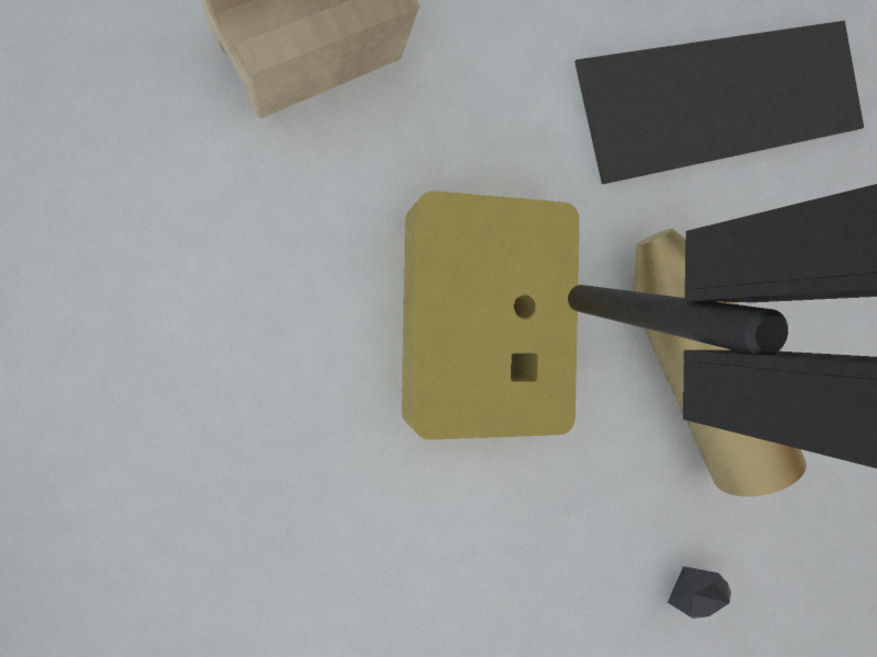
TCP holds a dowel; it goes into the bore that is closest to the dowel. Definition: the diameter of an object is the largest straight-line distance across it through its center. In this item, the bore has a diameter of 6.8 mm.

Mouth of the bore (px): (525, 306)
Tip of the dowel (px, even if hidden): (579, 298)
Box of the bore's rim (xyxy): [514, 294, 536, 318]
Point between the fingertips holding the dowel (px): (718, 325)
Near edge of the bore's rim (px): (514, 307)
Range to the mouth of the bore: 15.6 cm
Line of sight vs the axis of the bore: 23 degrees
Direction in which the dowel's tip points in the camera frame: [-0.18, -0.14, 0.97]
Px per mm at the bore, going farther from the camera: 3.2
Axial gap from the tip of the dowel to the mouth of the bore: 28.5 mm
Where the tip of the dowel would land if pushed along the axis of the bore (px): (530, 302)
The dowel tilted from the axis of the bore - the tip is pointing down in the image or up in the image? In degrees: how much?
Up, 7 degrees
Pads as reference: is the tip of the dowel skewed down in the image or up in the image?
Up
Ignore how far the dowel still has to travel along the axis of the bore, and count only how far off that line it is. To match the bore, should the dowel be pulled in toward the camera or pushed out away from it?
Pulled in
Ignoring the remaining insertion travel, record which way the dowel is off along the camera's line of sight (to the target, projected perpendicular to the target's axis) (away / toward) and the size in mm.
Away, 1.8 mm
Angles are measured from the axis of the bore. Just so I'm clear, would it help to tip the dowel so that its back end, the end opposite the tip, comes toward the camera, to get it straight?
No
